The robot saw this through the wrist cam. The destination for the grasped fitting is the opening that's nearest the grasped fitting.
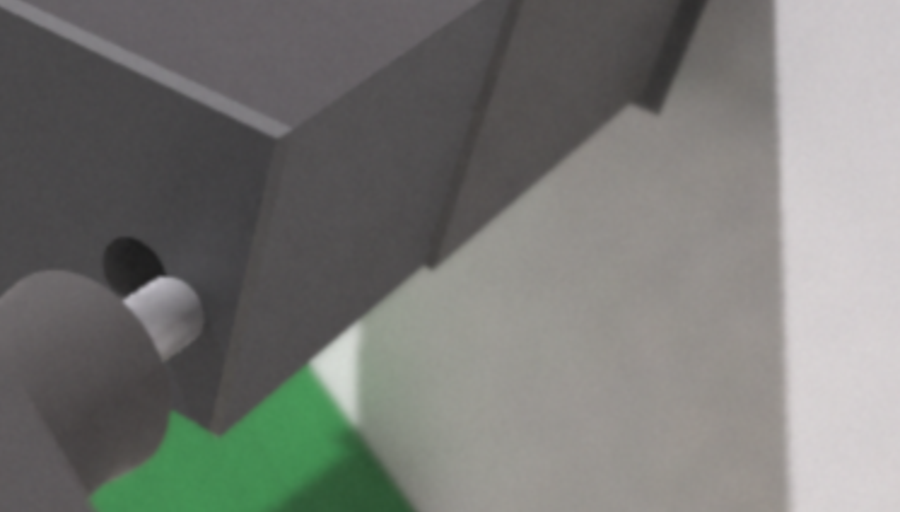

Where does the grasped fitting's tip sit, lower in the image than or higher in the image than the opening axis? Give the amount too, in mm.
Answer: lower, 3.1 mm
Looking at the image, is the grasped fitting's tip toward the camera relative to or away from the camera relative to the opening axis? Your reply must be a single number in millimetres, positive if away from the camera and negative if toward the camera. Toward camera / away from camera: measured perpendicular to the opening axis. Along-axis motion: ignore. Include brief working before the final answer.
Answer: Leading end at (175, 309), opening at (134, 274)
Gap along the axis ≈ 0.3 mm
Pushed straight in, it lands at (178, 307)
Its miss has a component of 16.0 px toward the camera
Scale that way ≈ 12.07 px/mm
Offset = 16.0 / 12.07 = 1.3 mm
Answer: -1.3
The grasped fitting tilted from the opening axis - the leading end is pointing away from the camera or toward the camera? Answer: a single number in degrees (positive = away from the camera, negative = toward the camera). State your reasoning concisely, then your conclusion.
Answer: Leading end at (175, 309)
10 mm back along its center line: (71, 380)
If it were straight, that would be at (69, 388)
The difference has a component of 6.5 px toward the camera
At about 11.75 px/mm, that's 6.5 / 11.75 = 0.6 mm
Its rear end leans asin(0.6 / 10) = 3° that way, so its leading end points away from the camera
Answer: 3
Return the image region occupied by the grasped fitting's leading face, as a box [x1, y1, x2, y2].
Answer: [146, 276, 205, 342]
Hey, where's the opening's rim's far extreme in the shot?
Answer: (112, 290)
